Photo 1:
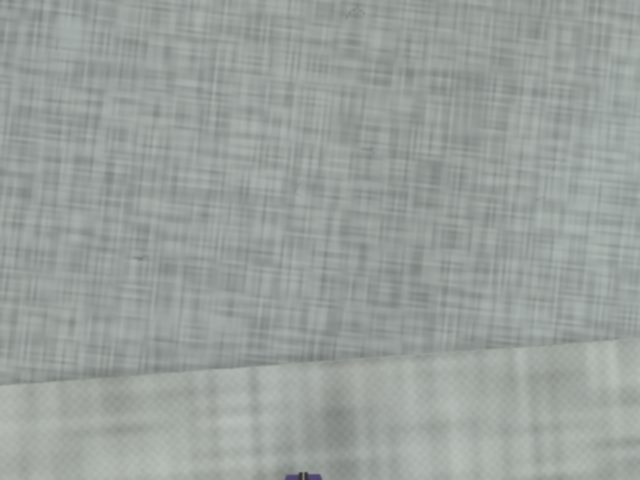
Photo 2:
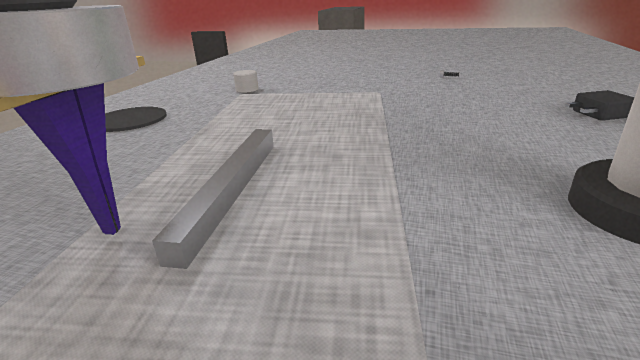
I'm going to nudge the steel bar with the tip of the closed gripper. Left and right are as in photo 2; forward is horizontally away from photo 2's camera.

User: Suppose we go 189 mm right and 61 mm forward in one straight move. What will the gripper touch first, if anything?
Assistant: The steel bar
